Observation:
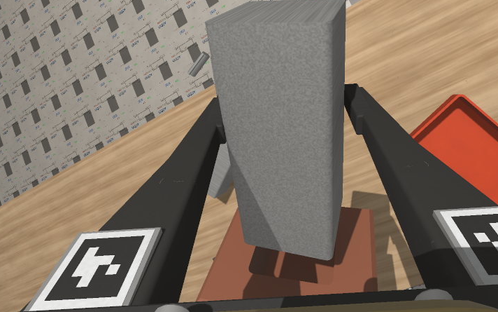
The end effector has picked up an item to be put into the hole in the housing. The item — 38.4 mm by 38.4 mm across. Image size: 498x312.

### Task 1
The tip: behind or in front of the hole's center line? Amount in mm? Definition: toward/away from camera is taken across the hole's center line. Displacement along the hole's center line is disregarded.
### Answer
in front, 2.2 mm

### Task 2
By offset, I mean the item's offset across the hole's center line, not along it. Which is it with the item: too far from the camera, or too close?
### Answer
Too close to the camera, 2.2 mm.

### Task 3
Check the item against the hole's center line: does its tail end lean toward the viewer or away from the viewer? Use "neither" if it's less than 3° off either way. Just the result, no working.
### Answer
neither

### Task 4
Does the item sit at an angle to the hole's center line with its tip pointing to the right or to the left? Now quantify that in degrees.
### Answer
0°

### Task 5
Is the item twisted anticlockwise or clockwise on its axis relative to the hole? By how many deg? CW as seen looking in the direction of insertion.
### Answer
clockwise, 4°

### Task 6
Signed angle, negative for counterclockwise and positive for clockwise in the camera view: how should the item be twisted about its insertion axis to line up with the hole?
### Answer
-4°

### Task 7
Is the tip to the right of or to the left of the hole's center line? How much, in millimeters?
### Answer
right, 1.2 mm

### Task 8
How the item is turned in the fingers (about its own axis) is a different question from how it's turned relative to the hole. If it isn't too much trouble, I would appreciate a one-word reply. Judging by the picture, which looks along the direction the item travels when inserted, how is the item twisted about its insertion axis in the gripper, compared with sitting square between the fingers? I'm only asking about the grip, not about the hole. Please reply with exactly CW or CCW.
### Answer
CW

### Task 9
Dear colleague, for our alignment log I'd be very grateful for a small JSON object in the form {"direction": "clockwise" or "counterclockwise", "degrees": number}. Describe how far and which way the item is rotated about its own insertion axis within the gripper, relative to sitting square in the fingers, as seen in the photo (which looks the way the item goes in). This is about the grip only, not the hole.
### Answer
{"direction": "clockwise", "degrees": 17}

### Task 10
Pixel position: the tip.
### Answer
[296, 216]

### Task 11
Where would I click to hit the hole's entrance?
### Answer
[295, 242]

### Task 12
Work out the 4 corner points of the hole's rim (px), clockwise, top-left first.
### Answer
[267, 209], [337, 216], [332, 286], [246, 272]

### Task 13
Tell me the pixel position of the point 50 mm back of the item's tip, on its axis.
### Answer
[289, 123]

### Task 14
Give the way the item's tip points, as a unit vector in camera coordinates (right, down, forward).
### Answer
[0.07, 0.89, 0.44]

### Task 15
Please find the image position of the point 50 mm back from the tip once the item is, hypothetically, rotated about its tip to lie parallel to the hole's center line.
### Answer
[289, 123]

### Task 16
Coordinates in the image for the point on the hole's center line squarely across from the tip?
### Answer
[293, 213]

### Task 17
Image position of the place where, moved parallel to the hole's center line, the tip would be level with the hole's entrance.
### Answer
[298, 246]

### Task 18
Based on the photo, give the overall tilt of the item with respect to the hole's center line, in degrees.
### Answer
0°
